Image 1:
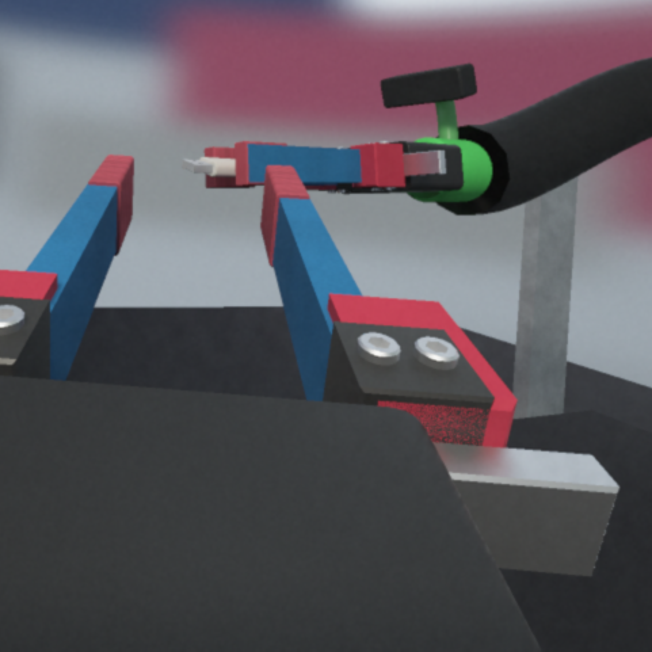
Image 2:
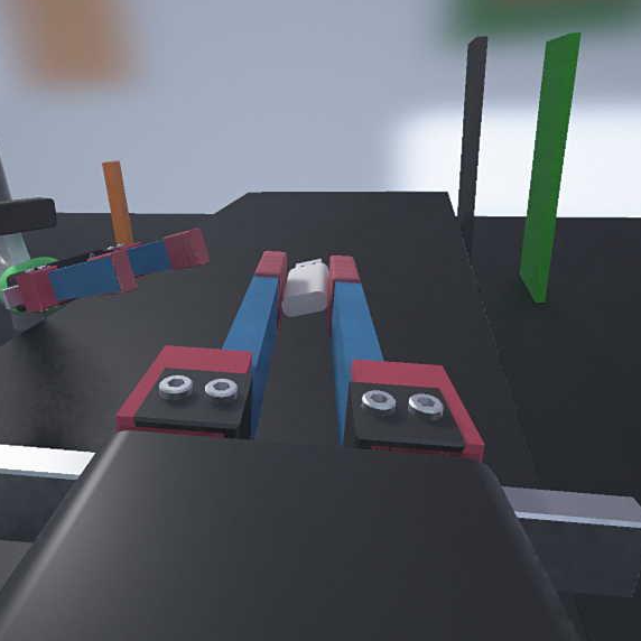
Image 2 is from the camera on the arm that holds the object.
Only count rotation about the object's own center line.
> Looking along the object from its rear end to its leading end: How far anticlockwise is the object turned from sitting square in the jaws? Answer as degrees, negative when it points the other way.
17
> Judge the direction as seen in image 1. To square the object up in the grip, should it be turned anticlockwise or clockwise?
Anticlockwise
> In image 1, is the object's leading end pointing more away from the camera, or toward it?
Toward
